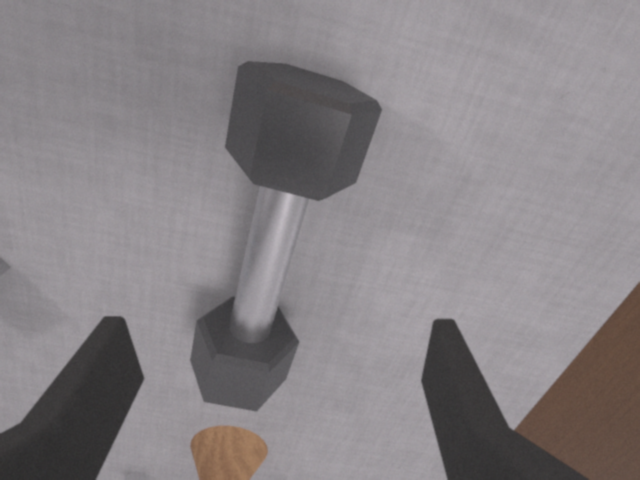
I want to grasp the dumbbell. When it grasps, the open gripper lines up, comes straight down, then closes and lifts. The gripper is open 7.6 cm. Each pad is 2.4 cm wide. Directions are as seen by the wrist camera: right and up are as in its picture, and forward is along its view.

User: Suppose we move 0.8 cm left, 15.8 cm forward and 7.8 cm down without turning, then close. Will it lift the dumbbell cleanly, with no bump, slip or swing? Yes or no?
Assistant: No
